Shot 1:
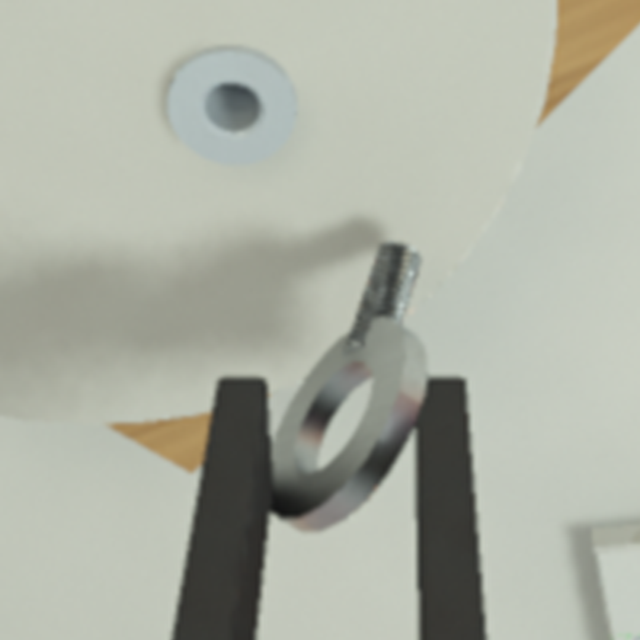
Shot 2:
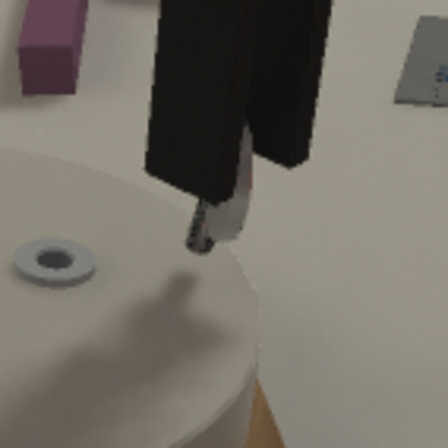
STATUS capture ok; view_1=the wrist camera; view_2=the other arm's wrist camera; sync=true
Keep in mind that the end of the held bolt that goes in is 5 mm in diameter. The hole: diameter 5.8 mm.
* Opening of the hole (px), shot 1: (232, 109)
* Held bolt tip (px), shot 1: (400, 253)
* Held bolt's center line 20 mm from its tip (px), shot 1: (346, 416)
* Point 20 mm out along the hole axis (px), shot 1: (208, 214)
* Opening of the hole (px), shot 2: (55, 258)
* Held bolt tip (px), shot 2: (199, 243)
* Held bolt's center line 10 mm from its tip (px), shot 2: (211, 209)
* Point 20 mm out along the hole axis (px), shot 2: (62, 148)
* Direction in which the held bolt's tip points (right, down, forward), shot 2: [-0.26, 0.54, 0.80]
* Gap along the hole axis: 3.2 mm
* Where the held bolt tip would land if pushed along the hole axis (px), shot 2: (197, 260)
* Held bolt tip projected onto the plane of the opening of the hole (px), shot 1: (400, 236)

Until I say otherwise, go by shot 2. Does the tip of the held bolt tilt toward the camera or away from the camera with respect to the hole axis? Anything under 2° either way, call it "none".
Away

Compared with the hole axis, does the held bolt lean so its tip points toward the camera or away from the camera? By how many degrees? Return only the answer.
26° away

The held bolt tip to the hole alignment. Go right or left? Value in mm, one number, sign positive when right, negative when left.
-23.2

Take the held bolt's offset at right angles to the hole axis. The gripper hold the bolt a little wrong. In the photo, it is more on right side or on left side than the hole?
Right side

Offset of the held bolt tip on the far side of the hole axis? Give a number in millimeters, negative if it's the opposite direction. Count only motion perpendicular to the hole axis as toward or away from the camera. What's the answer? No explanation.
3.7

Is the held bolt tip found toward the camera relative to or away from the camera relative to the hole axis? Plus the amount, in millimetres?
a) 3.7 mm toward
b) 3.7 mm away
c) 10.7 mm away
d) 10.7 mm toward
b

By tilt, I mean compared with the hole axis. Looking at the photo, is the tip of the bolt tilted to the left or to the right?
To the left.
